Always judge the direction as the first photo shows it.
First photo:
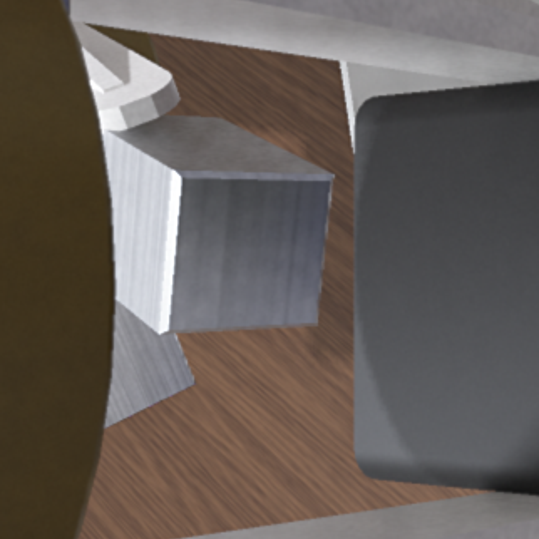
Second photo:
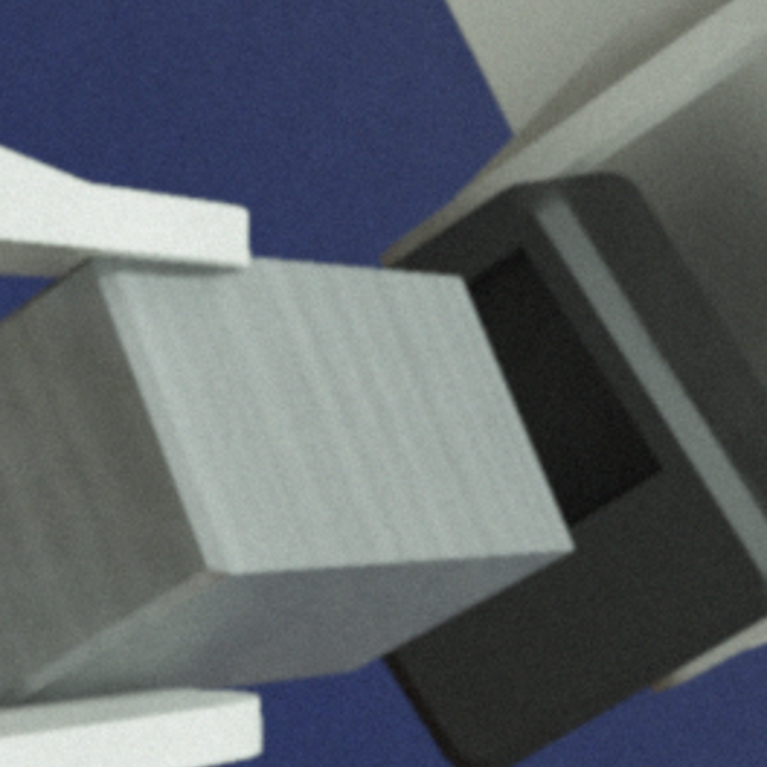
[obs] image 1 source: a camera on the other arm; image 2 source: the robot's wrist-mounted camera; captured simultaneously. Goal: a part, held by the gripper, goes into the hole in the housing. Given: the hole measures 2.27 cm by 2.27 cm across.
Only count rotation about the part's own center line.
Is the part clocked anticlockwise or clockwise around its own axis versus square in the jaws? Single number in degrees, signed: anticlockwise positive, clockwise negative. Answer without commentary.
-25
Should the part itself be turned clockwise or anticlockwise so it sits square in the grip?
anticlockwise
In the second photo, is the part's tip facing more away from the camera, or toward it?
away
